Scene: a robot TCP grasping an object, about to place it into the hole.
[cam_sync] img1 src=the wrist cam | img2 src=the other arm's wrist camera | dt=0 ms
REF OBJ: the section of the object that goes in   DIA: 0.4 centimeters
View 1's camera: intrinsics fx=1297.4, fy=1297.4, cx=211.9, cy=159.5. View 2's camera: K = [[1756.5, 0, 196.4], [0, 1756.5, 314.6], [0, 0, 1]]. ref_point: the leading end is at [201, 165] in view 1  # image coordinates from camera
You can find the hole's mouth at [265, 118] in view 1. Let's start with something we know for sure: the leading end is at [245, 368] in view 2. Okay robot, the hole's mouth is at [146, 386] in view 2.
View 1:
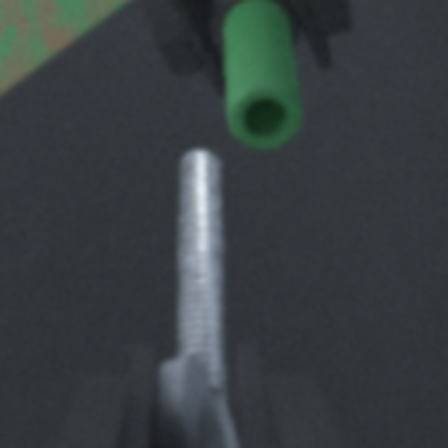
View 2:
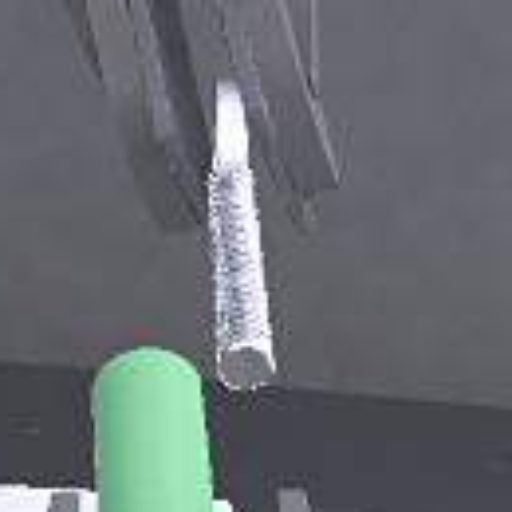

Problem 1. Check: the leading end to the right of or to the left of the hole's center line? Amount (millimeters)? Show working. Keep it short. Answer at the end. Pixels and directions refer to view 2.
Leading end at [245, 368], hole at [146, 386]
Gap along the axis ≈ 3.1 mm
Pushed straight in, it lands at [250, 397]
Its miss has a component of 101.7 px to the right
Scale that way ≈ 14.86 px/mm
Offset = 101.7 / 14.86 = 6.8 mm
=> Right, 6.8 mm

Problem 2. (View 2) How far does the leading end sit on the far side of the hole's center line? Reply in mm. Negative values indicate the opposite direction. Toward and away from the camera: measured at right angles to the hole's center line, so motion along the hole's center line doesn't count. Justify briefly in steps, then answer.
View 2: leading end at [245, 368], hole at [146, 386]
View 1: leading end at [201, 165], hole at [265, 118]
Let g be the gap along the axis, d the offset away from view 2's camera, and s the offset to the right in view 2
s ≈ 6.8 mm
In view 2 it looks 0.7 mm out along the axis: 0.65 g - 0.76 d + 0.03 s = 0.7
In view 1 it looks 3.9 mm out along the axis: 0.45 g + 0.88 d + 0.11 s = 3.9
Solving: g = 3.1 mm, d = 2.0 mm
=> 2.0

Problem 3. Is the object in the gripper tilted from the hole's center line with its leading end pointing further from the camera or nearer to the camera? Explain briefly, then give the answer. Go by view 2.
Leading end at [245, 368]
30 mm back along its center line: [230, 180]
If it were straight, that would be at [212, 133]
The difference has a component of 46.0 px further from the camera
At about 10.06 px/mm, that's 46.0 / 10.06 = 4.6 mm
Its tail end leans asin(4.6 / 30) = 9° that way, so its leading end points nearer to the camera
=> Nearer

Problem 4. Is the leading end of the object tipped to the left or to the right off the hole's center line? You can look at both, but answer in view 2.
Left
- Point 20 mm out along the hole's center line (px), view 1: [275, 227]
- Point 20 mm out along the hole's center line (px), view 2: [133, 214]
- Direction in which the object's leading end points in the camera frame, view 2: [0.02, 0.50, -0.87]
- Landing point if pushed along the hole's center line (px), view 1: [201, 150]
